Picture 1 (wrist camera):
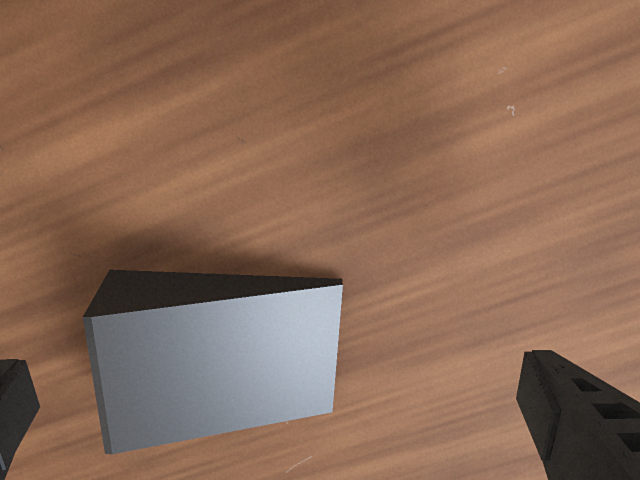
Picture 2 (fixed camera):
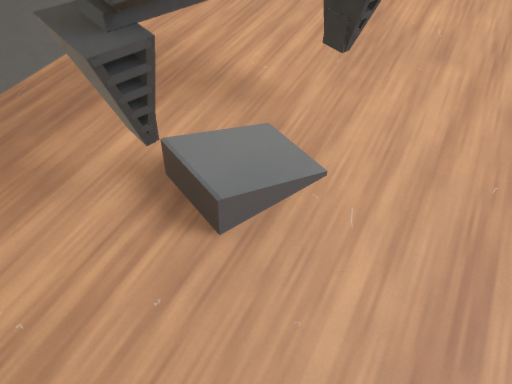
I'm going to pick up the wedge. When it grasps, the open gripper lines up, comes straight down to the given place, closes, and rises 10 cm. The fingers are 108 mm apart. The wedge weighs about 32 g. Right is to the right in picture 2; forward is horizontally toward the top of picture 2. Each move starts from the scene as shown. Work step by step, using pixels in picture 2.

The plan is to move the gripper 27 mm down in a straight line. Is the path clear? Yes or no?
Path of the gripper's tip: [252, 84] to [251, 130]
Height above the table: 35 mm to 8 mm
Nothing is in the way.
Answer: Yes

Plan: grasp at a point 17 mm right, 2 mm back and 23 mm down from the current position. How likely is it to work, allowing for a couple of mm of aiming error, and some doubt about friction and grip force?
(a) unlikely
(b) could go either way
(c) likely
Open fingertips: [195, 176] and [355, 89]
Their height above the table: 12 mm
Way in: a finger hits the wedge at [180, 155].
Answer: a
